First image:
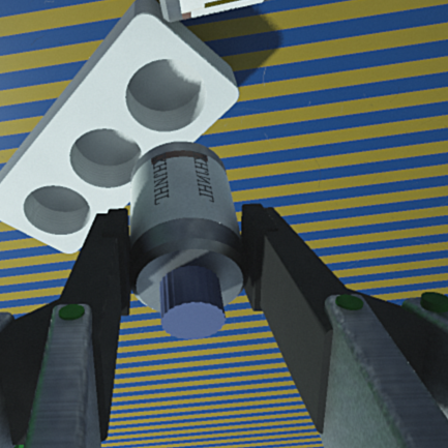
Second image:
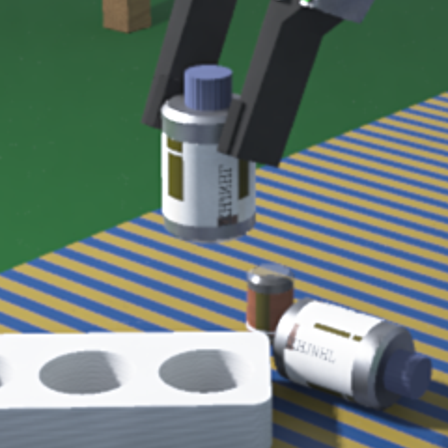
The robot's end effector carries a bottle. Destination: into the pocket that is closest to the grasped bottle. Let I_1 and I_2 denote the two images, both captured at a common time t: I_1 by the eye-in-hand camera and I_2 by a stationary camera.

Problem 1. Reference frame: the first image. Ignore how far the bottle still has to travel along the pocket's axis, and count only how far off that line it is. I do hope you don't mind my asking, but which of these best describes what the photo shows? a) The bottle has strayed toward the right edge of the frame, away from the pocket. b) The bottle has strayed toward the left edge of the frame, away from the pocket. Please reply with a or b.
a
